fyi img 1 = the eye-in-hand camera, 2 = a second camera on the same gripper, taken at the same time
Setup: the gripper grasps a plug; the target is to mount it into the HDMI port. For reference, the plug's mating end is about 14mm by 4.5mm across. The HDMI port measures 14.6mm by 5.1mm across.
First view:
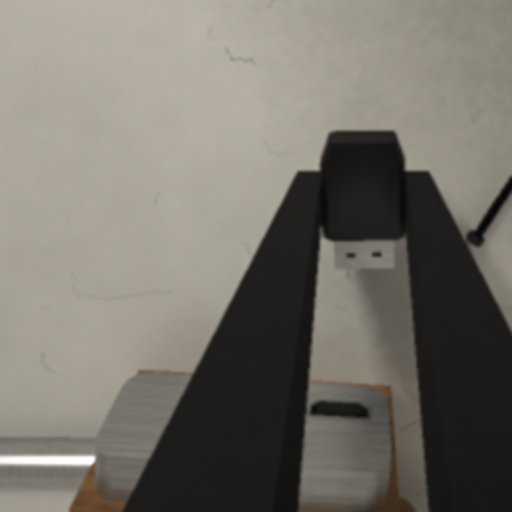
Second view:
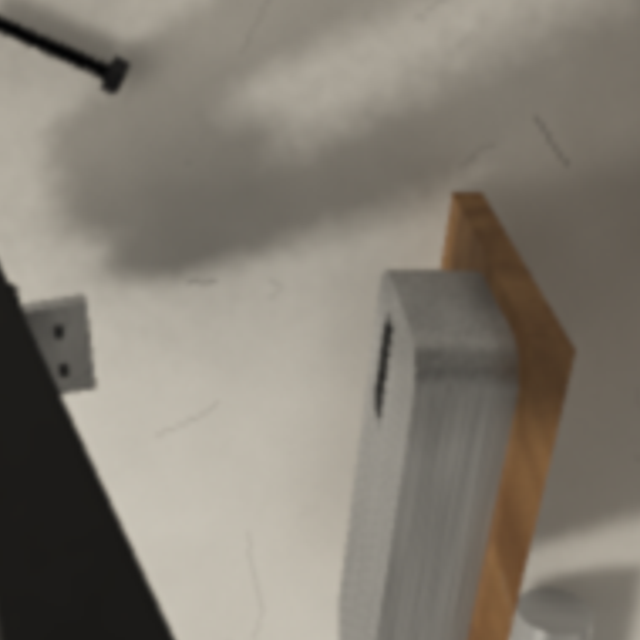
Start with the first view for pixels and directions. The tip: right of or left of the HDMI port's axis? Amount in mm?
3.2 mm right
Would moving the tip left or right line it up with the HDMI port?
left
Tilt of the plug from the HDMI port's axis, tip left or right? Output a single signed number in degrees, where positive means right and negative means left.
+5
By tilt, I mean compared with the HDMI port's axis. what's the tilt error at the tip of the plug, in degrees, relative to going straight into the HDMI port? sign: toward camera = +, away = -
-11°
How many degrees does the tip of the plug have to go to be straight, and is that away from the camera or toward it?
11°, toward the camera
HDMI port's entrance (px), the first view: (339, 409)
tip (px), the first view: (364, 263)
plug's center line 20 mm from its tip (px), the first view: (363, 192)
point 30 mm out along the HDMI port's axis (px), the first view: (348, 300)
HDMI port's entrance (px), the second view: (383, 366)
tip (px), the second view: (89, 339)
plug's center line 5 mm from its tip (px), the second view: (54, 344)
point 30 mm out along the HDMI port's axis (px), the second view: (159, 361)
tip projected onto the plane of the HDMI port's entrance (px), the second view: (385, 344)
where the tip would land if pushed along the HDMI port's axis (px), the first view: (352, 408)
